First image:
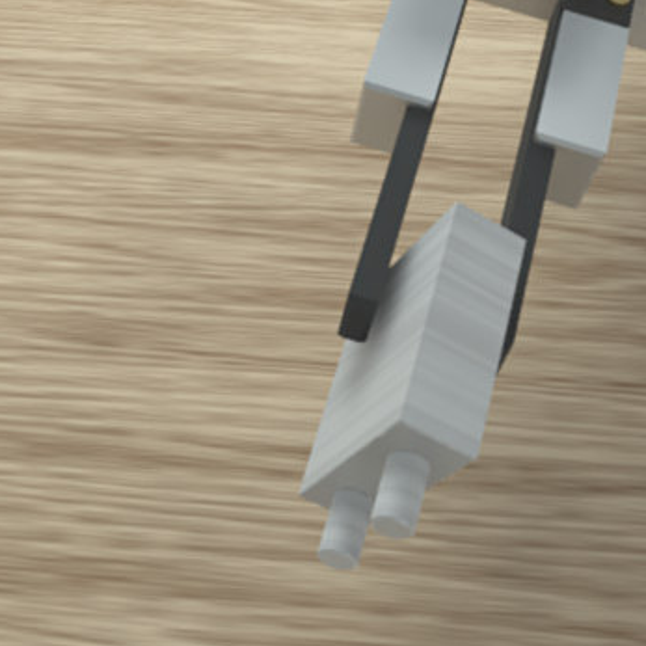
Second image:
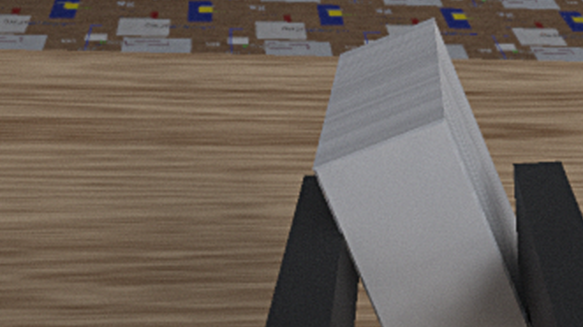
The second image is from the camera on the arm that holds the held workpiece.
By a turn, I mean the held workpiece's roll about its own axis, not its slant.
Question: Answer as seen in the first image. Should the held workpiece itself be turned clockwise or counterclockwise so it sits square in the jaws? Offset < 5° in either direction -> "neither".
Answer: Counterclockwise
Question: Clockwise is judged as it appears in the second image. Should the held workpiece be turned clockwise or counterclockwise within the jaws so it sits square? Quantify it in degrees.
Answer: 18.4° clockwise
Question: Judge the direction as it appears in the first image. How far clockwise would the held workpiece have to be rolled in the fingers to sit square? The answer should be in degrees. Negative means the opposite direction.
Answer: -18.4
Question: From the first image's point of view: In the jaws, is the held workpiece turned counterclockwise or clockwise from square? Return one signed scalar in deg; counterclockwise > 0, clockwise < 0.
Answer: -18.4
